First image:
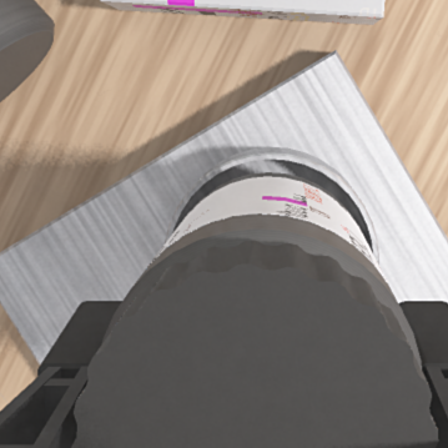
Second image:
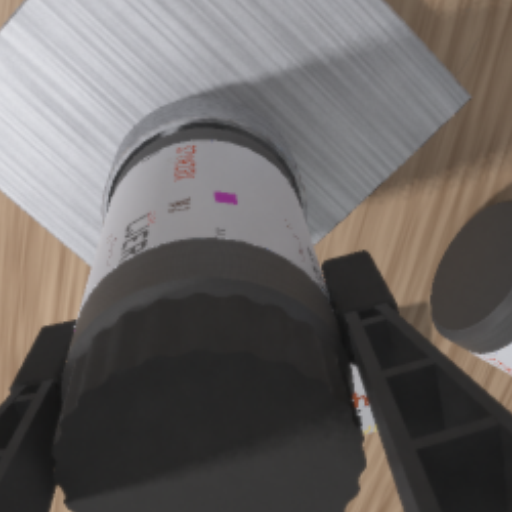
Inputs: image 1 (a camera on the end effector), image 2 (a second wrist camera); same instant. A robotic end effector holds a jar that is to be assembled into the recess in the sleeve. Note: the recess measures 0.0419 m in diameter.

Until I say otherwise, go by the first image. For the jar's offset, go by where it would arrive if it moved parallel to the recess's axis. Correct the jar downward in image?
No

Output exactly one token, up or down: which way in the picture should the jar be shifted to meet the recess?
up
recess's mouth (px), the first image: (271, 261)
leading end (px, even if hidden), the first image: (269, 268)
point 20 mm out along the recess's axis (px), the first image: (269, 286)
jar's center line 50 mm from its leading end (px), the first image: (262, 352)
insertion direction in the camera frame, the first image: [0.00, -0.07, 1.00]
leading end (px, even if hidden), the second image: (204, 214)
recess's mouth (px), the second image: (204, 216)
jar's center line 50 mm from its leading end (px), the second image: (206, 348)
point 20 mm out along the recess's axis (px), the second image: (205, 259)
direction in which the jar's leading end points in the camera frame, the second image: [-0.03, -0.31, 0.95]
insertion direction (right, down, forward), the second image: [-0.03, -0.31, 0.95]
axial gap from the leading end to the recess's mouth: 1.7 mm
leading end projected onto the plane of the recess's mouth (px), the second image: (204, 211)
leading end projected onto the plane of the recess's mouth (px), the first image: (270, 266)
